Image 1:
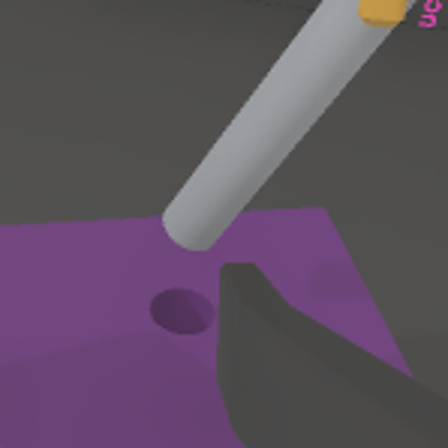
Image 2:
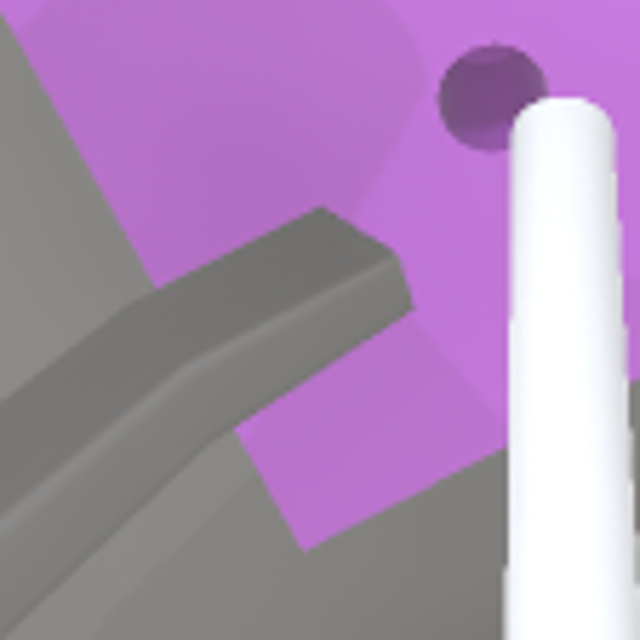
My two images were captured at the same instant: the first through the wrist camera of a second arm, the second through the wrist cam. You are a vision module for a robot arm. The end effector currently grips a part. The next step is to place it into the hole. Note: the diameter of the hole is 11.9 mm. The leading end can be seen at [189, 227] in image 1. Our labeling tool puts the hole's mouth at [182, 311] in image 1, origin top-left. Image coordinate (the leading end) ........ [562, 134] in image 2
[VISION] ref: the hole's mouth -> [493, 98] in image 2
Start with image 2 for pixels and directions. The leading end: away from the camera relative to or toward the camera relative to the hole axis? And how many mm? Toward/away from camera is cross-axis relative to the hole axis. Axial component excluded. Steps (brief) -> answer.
Image 2: leading end at [562, 134], hole at [493, 98]
Image 1: leading end at [189, 227], hole at [182, 311]
Let g be the gap along the axis, d the offset away from image 2's camera, and s the offset to the right in image 2
s ≈ 6.3 mm
In image 2 it looks 4.4 mm out along the axis: 0.4 g + 0.91 d - 0.04 s = 4.4
In image 1 it looks 14.5 mm out along the axis: 0.73 g + 0.05 d + 0.68 s = 14.5
Solving: g = 14.1 mm, d = -1.1 mm
Final answer: Toward, 1.1 mm
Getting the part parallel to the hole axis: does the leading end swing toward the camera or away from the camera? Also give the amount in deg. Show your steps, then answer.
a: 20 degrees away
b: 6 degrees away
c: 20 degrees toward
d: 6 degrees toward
Leading end at [562, 134]
30 mm back along its center line: [568, 406]
If it were straight, that would be at [598, 295]
The difference has a component of 117.4 px away from the camera
At about 11.38 px/mm, that's 117.4 / 11.38 = 10.3 mm
Its tail end leans asin(10.3 / 30) = 20° that way, so its leading end points toward the camera
Final answer: a
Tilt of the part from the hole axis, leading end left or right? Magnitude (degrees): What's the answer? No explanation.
Right, 8 degrees
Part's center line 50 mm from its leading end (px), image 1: [355, 17]
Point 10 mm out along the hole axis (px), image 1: [190, 269]
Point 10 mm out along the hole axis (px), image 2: [499, 139]
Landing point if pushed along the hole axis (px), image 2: [550, 77]
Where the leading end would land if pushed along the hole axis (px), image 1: [178, 286]
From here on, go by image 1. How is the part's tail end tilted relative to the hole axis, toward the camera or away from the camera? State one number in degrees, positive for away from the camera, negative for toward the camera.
-7
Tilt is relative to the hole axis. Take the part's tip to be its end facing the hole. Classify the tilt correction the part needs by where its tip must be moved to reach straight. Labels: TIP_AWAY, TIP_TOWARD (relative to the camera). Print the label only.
TIP_TOWARD
